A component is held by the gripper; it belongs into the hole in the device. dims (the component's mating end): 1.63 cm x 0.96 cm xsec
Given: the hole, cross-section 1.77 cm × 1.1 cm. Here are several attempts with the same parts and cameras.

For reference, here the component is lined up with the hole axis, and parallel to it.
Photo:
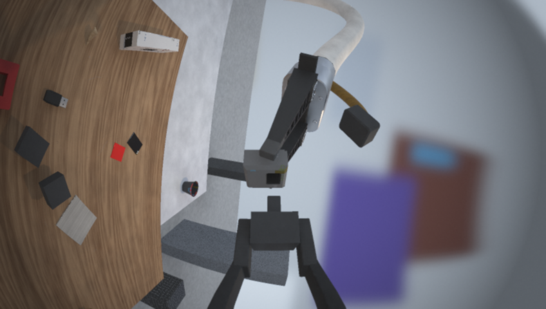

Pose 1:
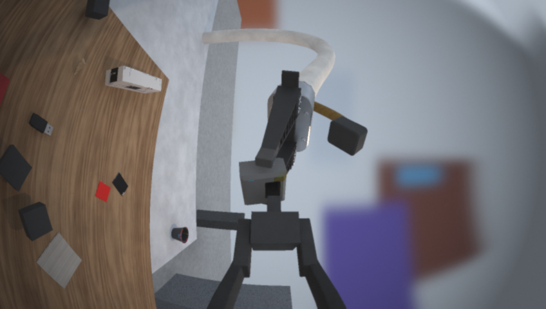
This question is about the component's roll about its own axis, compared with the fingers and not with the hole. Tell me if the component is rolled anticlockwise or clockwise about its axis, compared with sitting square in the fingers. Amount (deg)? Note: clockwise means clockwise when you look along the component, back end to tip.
clockwise, 1.4°
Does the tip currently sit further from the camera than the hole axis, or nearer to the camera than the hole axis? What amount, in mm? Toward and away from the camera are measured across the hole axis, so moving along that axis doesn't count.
further, 5.9 mm

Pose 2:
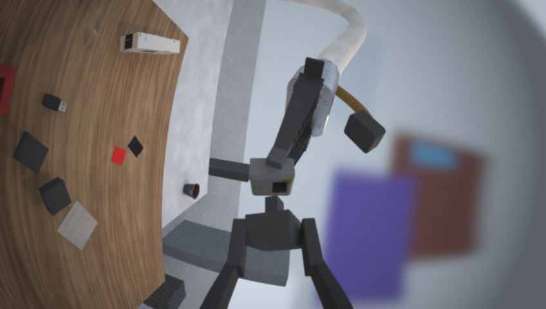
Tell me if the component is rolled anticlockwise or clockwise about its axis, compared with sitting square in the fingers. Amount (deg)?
anticlockwise, 21.5°
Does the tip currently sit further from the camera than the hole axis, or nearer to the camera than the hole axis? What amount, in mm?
nearer, 1.1 mm

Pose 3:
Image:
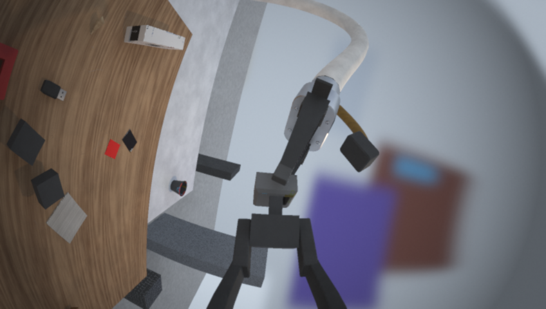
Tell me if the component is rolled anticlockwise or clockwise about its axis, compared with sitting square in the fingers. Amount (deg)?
anticlockwise, 0.3°

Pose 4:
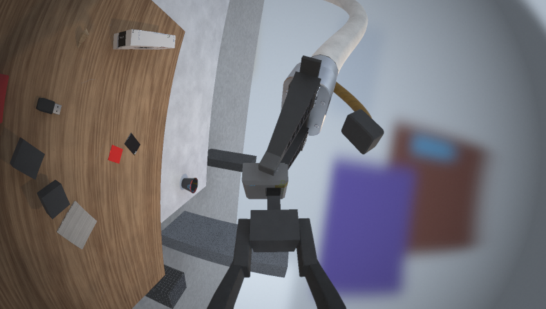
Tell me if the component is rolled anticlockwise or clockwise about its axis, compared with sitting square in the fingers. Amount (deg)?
anticlockwise, 0.9°
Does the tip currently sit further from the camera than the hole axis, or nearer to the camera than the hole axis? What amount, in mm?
0.0 mm

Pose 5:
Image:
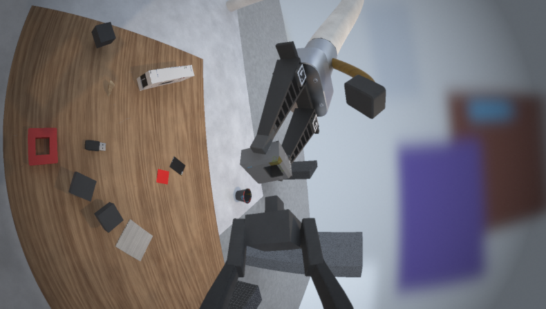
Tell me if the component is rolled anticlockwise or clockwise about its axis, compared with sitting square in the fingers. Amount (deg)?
anticlockwise, 22.1°
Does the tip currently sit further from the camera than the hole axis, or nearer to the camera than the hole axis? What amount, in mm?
nearer, 0.3 mm

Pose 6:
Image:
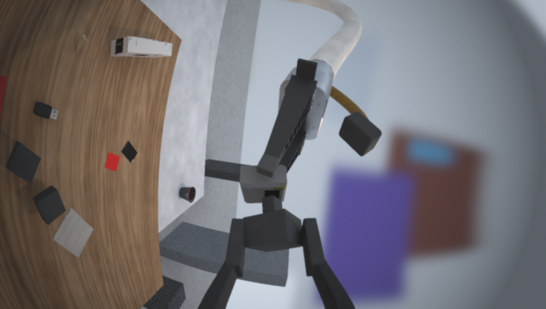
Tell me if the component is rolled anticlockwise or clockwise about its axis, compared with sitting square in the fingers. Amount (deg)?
anticlockwise, 26.6°
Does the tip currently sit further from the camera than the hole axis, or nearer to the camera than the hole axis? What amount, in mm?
further, 0.1 mm

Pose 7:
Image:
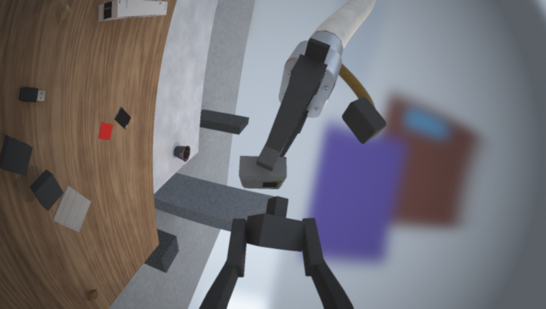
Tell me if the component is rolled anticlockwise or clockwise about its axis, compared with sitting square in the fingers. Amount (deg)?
clockwise, 23.5°
